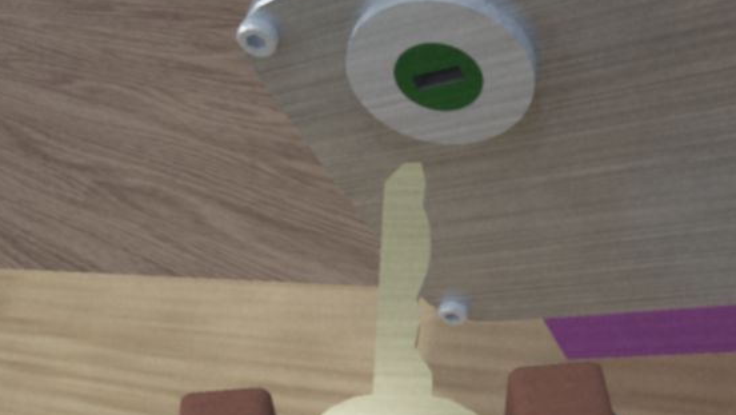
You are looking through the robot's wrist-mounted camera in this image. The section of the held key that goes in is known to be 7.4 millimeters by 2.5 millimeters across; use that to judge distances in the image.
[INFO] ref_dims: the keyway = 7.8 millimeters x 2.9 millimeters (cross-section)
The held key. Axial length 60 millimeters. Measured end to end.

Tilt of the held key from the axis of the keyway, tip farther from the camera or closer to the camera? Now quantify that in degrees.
9° closer
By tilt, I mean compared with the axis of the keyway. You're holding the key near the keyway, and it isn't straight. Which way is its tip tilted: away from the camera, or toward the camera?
toward
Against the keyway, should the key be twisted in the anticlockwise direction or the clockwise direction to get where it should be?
anticlockwise
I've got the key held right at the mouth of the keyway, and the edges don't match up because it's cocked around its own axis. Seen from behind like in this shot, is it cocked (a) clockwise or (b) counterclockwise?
a
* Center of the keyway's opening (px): x=438, y=78
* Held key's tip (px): x=413, y=167
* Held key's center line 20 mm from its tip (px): x=407, y=302
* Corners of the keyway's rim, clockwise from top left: x=410, y=76, x=458, y=65, x=466, y=79, x=418, y=90
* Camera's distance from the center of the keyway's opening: 14.4 cm
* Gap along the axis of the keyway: 1.74 cm
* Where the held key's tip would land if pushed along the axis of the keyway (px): x=437, y=77
